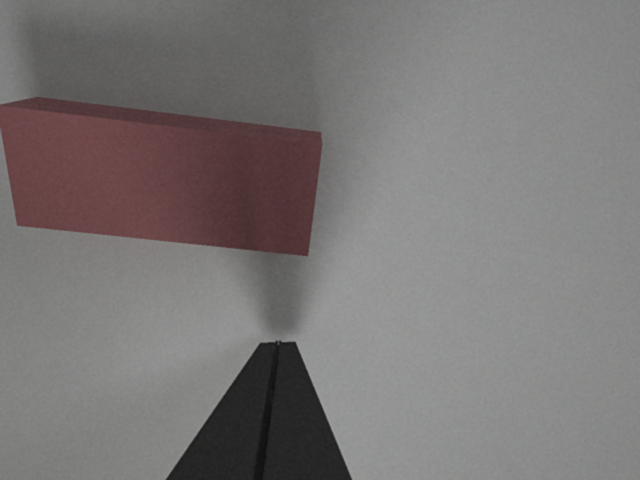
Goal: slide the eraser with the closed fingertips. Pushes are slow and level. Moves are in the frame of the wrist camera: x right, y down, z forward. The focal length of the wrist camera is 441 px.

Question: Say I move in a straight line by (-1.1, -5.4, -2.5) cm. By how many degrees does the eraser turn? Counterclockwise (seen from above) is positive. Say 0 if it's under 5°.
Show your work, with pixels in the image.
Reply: The push goes from (279, 356) to (210, 109).
In the image, it goes mostly up.
The center of mass is at (174, 177).
The push's line passes right of the center of mass.
Pushing up, right of the center of mass, turns it counterclockwise.
Answer: 50
